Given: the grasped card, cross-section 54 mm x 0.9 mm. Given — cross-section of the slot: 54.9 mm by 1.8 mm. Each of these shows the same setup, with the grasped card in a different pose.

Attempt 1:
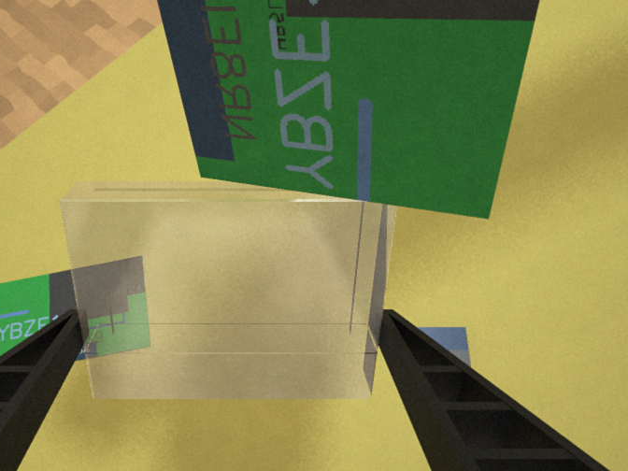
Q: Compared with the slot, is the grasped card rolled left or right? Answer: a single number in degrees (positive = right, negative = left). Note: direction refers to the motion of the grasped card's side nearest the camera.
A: -25
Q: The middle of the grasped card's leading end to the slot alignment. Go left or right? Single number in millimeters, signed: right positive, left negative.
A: -20
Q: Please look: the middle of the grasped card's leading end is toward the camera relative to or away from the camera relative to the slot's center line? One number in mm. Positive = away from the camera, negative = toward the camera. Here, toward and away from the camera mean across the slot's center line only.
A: -10

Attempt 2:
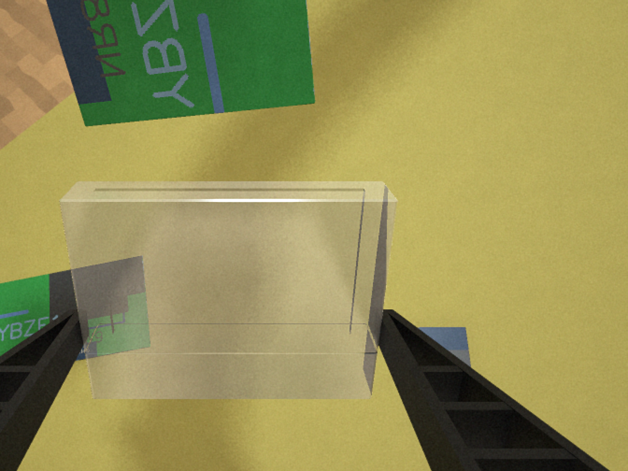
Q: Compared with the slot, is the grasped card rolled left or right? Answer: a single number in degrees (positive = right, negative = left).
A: -13
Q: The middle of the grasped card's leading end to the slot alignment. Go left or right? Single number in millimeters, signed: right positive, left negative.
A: 7
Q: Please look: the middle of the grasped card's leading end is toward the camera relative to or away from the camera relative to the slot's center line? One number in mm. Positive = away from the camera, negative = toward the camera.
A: 17

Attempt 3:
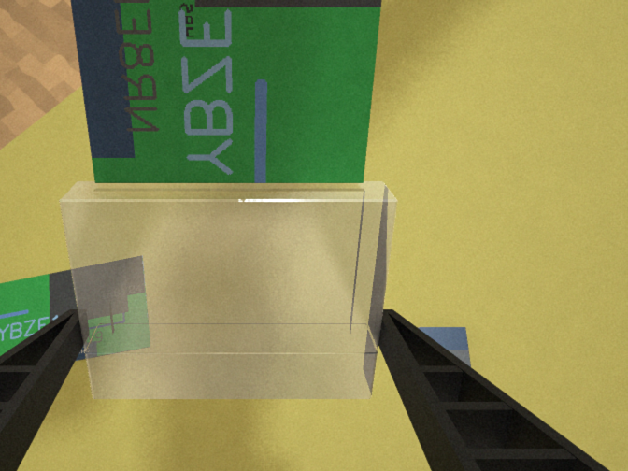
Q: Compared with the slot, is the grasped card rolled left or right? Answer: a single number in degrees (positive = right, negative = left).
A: 0
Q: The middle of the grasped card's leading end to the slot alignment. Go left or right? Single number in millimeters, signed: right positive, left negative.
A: 0
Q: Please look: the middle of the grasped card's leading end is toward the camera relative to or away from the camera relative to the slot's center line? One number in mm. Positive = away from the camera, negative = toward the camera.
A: 0

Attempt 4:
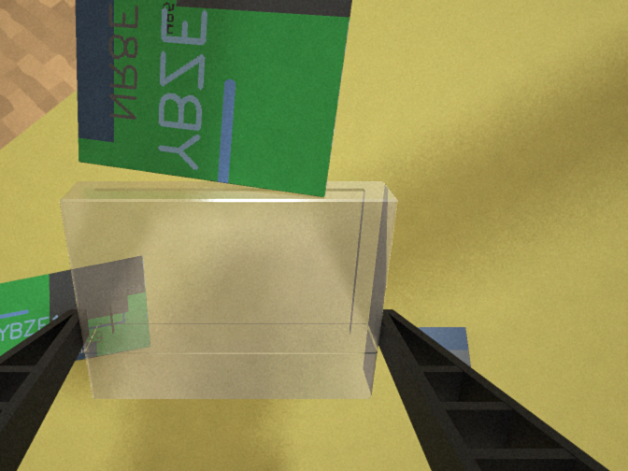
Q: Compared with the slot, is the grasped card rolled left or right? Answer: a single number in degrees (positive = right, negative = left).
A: -17
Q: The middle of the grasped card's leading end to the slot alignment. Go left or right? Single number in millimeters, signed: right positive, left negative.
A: 7
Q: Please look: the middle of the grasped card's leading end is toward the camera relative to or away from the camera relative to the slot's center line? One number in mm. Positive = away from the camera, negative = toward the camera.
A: 3

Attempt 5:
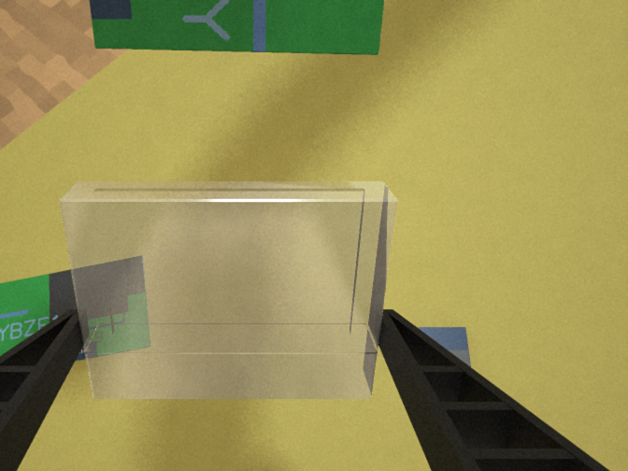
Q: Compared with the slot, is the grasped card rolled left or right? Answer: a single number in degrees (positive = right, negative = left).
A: -17
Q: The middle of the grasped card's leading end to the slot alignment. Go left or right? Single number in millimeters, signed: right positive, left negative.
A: 0
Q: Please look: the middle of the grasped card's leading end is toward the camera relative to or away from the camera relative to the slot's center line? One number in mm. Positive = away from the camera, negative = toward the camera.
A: 0

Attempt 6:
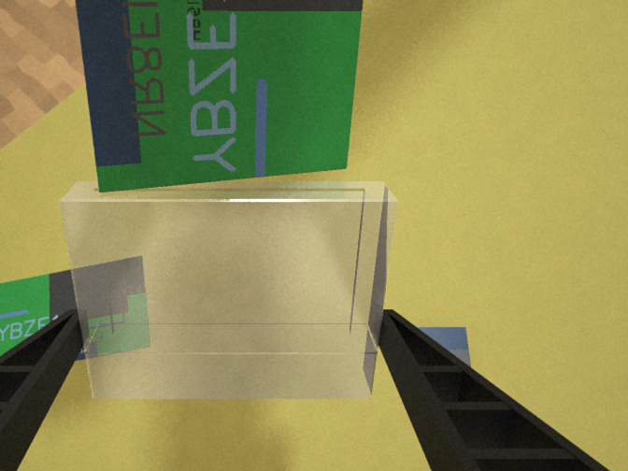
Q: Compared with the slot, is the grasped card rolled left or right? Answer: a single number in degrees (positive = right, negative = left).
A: 20
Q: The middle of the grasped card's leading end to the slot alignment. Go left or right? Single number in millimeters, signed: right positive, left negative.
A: 0
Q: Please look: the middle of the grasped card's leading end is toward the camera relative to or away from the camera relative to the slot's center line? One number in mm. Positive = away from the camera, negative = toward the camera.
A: 4

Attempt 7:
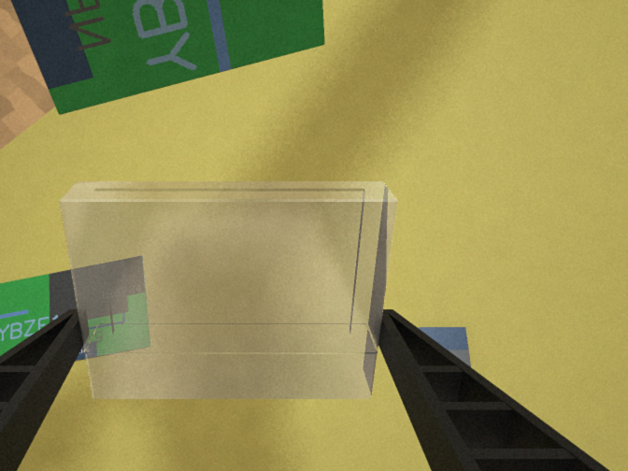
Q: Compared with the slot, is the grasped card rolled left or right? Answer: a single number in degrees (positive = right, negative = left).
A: 14
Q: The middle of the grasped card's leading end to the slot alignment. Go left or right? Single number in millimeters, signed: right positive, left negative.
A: 6
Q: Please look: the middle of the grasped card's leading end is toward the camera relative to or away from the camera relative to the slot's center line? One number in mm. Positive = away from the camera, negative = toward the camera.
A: 7

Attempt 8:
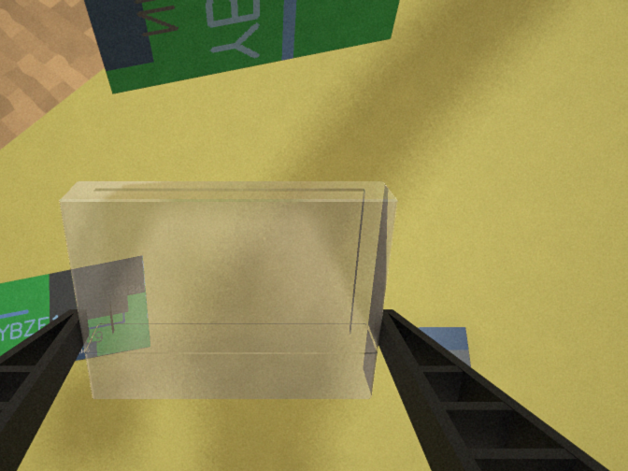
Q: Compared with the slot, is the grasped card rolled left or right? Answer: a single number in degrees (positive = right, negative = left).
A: 15
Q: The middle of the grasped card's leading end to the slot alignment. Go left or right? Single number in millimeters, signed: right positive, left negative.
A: -5
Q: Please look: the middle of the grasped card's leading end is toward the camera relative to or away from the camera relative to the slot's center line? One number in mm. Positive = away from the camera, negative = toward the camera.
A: 3
